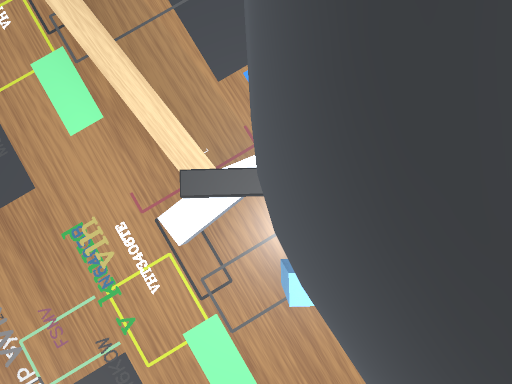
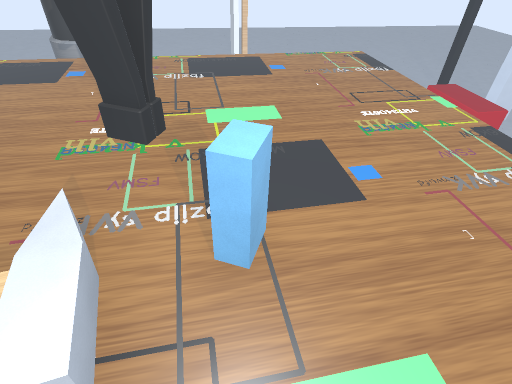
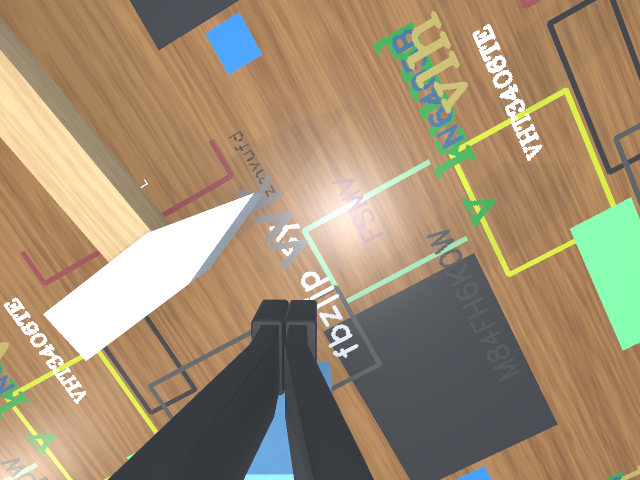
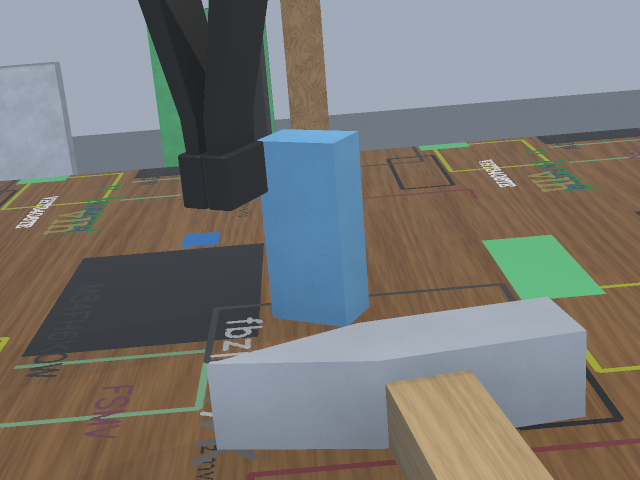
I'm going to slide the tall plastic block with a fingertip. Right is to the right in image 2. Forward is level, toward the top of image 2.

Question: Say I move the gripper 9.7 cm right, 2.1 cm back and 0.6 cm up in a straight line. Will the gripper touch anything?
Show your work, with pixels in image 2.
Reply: Path of the gripper's tip: (137, 133) to (330, 149)
Height above the table: 6.4 cm to 7.0 cm
After 3.6 cm, a finger hits the tall plastic block at (216, 138).
Answer: Yes
